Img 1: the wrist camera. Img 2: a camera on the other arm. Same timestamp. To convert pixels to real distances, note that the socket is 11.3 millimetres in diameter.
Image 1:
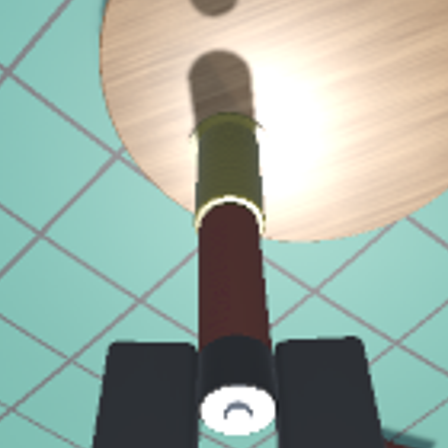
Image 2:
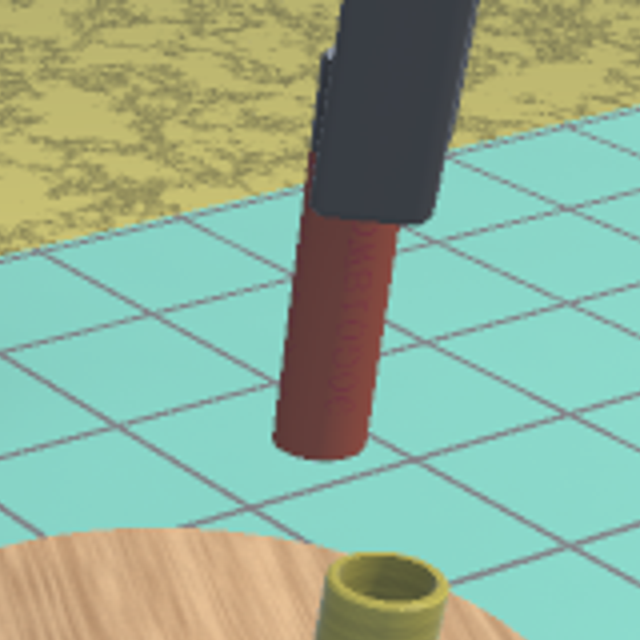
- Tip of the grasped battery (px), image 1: (229, 228)
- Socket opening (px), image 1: (229, 224)
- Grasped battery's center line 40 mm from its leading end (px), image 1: (237, 390)
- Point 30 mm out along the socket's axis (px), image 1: (231, 326)
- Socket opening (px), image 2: (387, 578)
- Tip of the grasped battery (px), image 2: (318, 444)
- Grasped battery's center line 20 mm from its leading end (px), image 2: (342, 275)
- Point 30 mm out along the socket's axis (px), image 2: (436, 337)
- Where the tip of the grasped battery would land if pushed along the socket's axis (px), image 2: (297, 565)
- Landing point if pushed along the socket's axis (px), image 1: (228, 181)
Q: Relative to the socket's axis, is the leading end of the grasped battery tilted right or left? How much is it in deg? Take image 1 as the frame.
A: Left, 1 deg
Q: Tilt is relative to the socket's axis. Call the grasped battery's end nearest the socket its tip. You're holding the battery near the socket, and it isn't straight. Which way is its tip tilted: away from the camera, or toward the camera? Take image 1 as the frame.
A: away
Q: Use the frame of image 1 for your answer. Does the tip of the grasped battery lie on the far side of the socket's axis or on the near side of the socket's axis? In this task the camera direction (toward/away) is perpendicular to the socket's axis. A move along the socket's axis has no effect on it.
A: Near side
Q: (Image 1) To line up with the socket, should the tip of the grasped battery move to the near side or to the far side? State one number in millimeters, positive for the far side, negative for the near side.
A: +10.4
